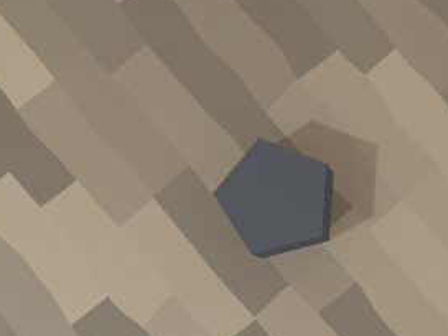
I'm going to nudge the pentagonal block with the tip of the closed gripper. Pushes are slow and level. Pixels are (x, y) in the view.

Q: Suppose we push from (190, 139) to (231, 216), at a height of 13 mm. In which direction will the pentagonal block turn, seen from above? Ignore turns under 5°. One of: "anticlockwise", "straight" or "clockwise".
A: anticlockwise
